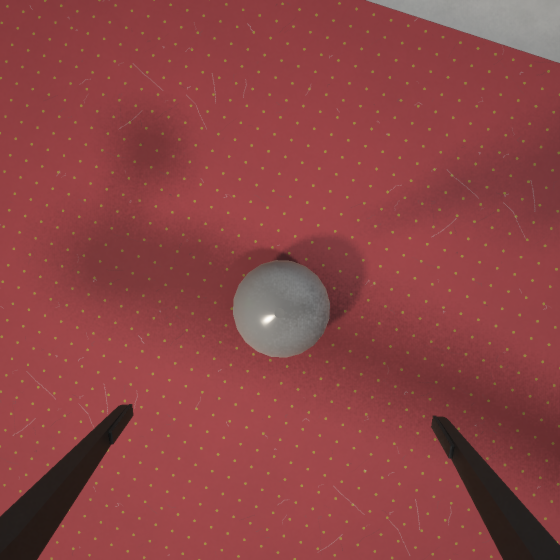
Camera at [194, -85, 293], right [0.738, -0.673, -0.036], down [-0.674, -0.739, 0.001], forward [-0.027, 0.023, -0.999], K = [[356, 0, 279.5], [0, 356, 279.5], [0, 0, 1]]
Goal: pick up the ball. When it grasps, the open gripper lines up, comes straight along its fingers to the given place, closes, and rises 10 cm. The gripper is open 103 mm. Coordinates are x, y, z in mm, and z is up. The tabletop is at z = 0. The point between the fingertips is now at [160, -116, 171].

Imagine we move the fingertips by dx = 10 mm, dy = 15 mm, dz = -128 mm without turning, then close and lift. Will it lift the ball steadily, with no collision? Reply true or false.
true

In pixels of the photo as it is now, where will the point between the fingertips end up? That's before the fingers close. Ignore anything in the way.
[283, 320]

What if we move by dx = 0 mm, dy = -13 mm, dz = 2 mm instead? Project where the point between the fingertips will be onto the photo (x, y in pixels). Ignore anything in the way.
[304, 445]

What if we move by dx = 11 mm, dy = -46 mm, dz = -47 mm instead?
[366, 435]
